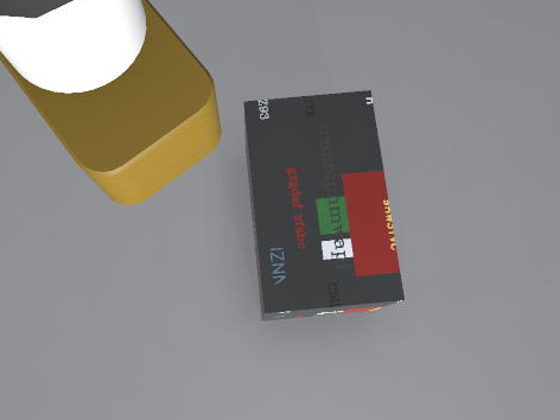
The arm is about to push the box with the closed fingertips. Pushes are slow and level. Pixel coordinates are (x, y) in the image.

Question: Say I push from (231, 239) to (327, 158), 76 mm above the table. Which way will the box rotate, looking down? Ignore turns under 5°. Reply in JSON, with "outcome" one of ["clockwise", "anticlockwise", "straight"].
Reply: {"outcome": "clockwise"}
